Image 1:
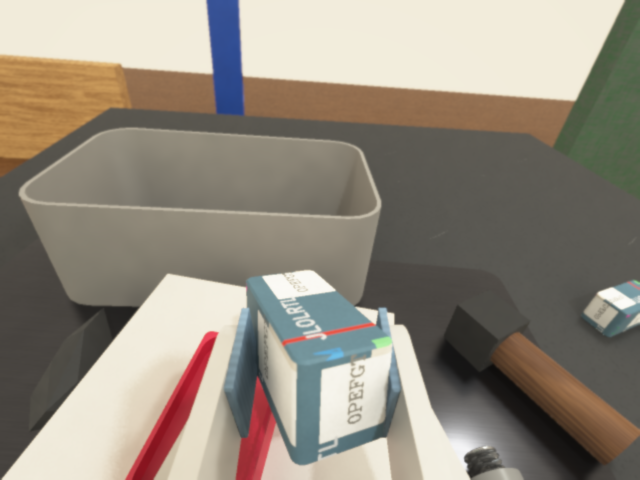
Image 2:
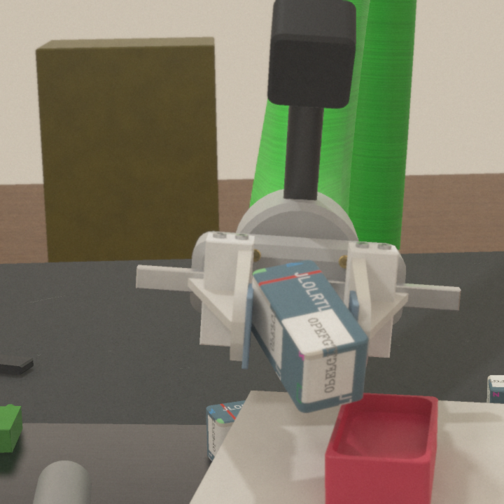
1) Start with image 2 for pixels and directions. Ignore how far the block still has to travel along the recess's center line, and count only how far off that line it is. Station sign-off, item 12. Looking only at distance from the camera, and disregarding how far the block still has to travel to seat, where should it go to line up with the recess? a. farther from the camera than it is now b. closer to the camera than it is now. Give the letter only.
b
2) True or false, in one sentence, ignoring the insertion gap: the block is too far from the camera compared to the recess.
True, it is too far from the camera.
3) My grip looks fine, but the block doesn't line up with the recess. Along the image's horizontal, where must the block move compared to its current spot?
To the right of it.
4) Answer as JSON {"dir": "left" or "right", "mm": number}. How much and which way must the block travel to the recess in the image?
{"dir": "right", "mm": 25.6}
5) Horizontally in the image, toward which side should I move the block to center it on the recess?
The right.
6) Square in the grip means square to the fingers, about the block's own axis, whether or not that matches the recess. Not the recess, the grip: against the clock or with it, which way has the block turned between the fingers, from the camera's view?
against
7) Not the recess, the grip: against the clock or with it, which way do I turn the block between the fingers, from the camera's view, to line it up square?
with
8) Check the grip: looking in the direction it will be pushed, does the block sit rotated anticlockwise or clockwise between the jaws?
It sits rotated anticlockwise between the jaws.
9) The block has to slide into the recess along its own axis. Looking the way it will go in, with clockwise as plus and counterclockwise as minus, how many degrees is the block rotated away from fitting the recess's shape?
-32°
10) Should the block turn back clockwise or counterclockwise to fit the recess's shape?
clockwise
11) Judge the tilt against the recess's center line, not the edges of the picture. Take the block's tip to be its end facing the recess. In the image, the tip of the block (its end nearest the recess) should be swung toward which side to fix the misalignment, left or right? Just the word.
right
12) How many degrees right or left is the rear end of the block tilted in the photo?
4° right.
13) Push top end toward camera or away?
away
